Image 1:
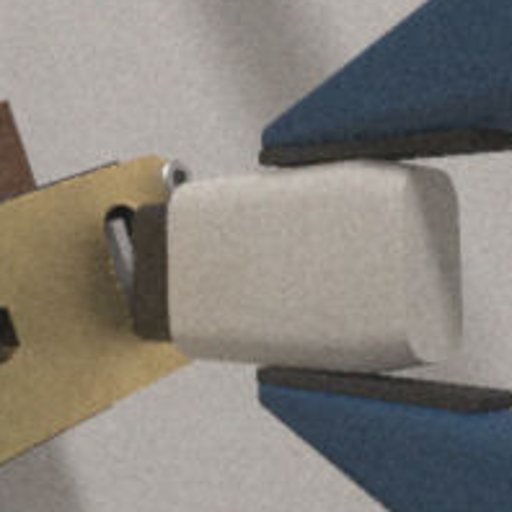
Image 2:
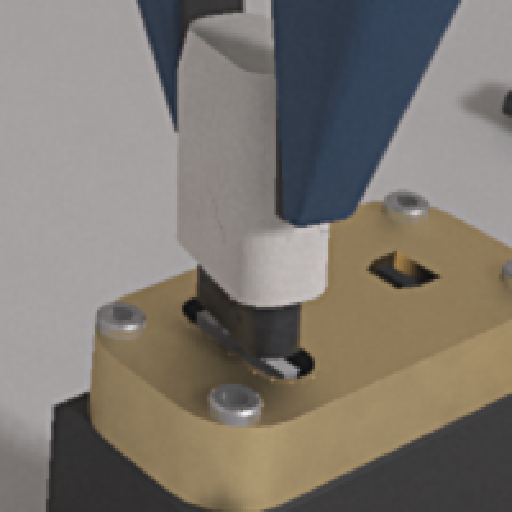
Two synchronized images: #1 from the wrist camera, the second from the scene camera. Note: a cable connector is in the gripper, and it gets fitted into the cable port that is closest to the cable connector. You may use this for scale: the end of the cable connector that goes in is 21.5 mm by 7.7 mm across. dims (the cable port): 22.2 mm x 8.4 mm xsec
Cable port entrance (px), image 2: (247, 335)
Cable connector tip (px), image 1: (149, 271)
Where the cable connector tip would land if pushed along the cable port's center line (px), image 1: (139, 273)
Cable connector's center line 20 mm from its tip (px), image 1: (267, 268)
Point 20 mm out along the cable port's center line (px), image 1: (248, 253)
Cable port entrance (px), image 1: (138, 271)
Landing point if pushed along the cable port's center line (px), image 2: (244, 335)
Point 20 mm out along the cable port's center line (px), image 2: (262, 210)
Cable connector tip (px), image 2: (246, 321)
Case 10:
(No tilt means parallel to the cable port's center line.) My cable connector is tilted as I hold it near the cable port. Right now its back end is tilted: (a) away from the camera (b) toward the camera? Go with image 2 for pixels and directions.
a
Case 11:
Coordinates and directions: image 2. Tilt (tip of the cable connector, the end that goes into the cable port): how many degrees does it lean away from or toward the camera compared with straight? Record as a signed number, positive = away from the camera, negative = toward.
-4°
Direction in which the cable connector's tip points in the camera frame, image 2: [0.06, 0.91, 0.41]
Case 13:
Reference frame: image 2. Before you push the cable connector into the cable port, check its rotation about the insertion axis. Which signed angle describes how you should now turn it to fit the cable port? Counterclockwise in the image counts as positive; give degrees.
+18°
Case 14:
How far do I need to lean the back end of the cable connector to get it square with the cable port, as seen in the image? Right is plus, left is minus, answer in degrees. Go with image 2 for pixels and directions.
5°
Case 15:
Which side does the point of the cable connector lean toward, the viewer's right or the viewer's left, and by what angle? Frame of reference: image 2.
The viewer's right, 5°
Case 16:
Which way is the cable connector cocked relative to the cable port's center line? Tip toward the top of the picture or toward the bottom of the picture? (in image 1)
Up
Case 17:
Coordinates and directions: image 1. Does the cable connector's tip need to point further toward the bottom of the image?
Yes
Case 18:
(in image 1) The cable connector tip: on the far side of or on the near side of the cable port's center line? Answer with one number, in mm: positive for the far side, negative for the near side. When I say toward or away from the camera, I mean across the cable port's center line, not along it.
0.1
